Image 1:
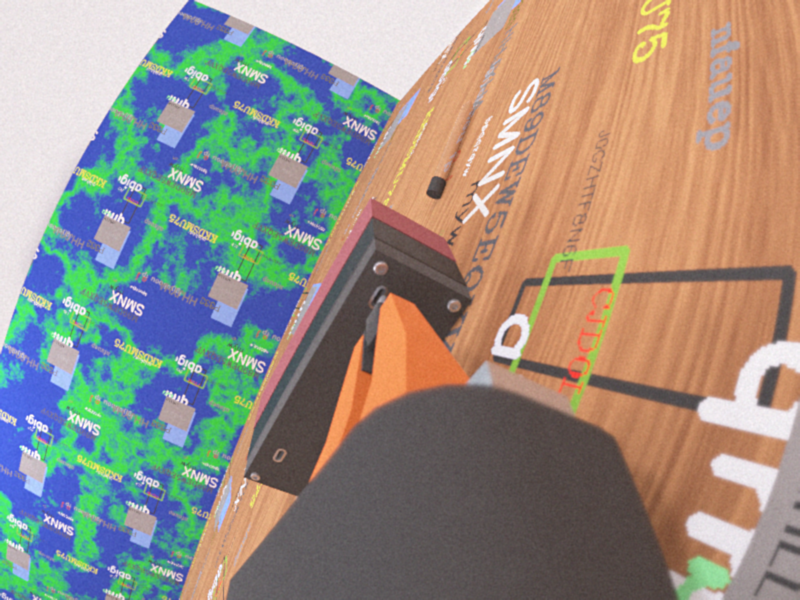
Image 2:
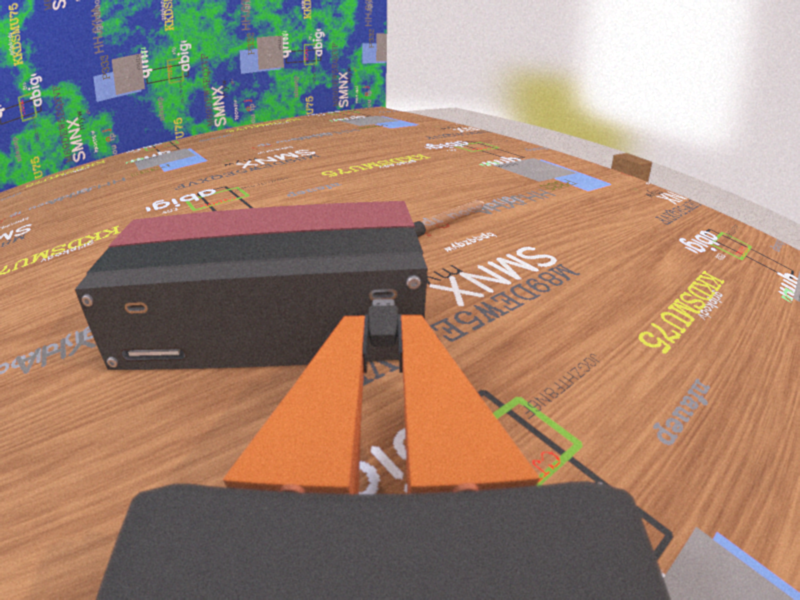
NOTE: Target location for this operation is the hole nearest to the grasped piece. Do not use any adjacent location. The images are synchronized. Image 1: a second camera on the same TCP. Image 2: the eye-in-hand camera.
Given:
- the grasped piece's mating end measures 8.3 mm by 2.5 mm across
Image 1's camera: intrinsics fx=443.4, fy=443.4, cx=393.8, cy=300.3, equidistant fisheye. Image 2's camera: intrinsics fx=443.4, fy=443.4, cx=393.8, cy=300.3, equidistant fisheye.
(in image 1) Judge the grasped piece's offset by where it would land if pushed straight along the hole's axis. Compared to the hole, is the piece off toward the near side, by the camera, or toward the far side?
Toward the far side, 1 mm.
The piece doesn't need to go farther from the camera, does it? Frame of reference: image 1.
No, it doesn't.
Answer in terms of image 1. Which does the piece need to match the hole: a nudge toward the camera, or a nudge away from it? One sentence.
It needs a nudge toward the camera.
